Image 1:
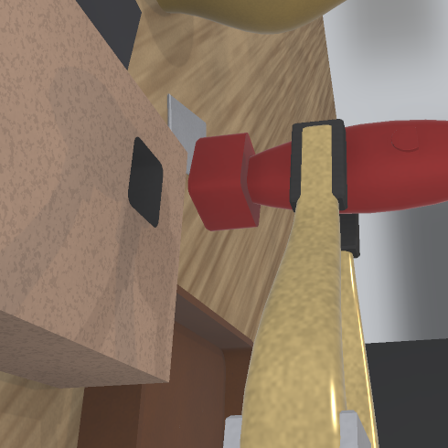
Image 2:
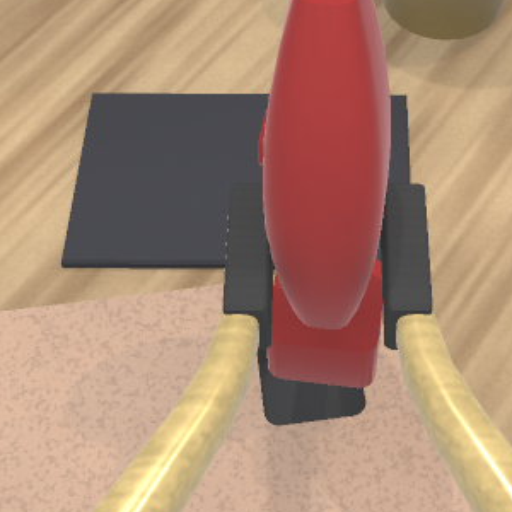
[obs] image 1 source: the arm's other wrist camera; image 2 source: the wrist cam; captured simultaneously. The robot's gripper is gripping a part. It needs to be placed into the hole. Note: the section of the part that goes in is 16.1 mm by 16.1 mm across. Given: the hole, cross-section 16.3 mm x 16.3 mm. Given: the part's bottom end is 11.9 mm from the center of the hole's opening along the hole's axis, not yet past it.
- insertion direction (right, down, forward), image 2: [0.00, 0.58, 0.82]
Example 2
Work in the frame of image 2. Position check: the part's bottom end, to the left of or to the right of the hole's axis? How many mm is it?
2.6 mm right
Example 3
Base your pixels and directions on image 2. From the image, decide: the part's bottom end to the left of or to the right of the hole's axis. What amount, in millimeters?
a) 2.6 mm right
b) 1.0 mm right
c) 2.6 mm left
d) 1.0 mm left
a
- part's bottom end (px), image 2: [326, 339]
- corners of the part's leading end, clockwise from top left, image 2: [284, 291], [381, 302], [371, 389], [269, 377]
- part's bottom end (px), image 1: [202, 184]
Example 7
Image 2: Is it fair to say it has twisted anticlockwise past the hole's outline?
No
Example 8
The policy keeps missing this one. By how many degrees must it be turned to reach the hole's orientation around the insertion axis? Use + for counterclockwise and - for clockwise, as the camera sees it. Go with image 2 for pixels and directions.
16°
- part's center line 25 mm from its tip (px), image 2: [327, 244]
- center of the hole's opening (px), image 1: [146, 182]
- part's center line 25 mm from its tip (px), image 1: [314, 173]
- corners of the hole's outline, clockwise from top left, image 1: [135, 132], [164, 166], [157, 230], [126, 201]
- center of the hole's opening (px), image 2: [310, 375]
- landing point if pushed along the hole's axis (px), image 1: [151, 189]
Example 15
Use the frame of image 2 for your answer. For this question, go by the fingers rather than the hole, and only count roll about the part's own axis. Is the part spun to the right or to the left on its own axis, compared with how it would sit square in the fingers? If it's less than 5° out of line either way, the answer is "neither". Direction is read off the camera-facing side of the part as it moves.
left
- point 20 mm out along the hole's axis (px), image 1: [235, 174]
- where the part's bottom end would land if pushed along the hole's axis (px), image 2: [326, 375]
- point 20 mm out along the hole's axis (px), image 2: [308, 310]
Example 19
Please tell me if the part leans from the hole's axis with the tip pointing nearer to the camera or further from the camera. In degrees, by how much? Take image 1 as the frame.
1° nearer
